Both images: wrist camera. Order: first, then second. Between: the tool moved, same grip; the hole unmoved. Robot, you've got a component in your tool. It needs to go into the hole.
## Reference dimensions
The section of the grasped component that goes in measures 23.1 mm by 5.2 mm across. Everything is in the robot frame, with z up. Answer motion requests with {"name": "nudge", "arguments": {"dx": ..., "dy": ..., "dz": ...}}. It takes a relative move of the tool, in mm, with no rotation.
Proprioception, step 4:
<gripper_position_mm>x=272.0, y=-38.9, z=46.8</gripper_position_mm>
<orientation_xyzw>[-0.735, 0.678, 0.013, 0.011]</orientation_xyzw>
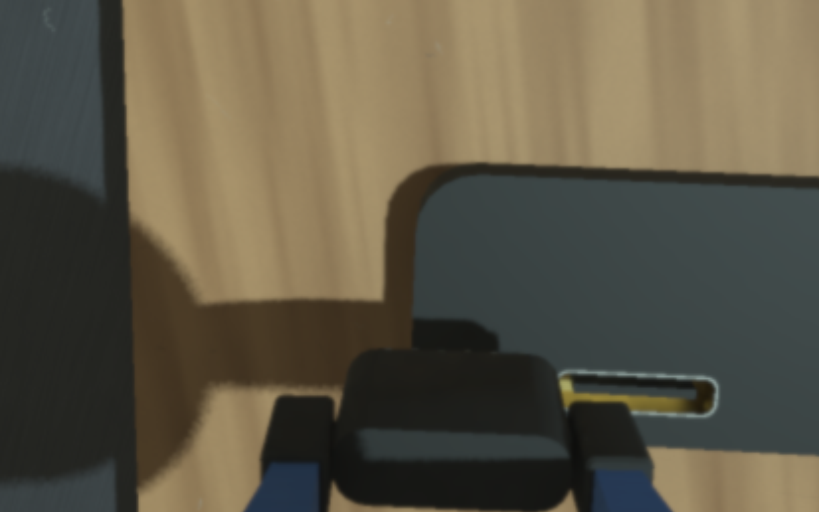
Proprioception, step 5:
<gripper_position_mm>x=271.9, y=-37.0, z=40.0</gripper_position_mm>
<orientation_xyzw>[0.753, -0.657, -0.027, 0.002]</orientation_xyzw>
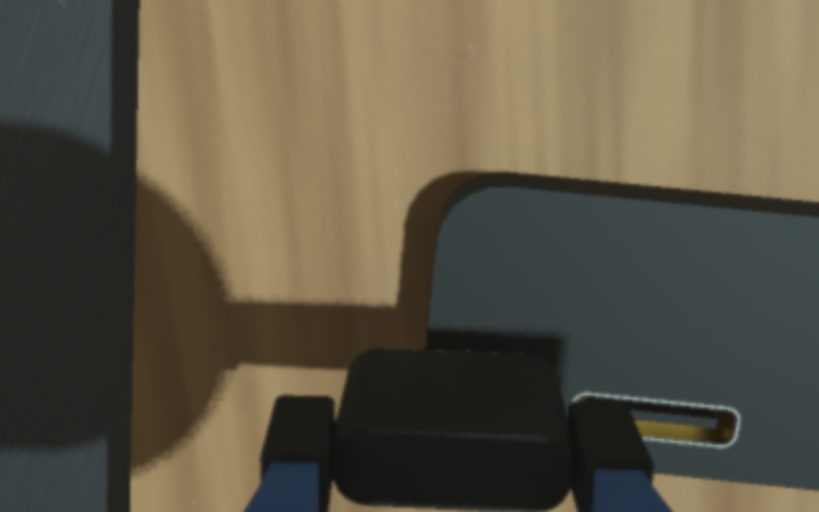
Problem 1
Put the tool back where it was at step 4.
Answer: {"name": "nudge", "arguments": {"dx": 0.1, "dy": -1.9, "dz": 6.8}}
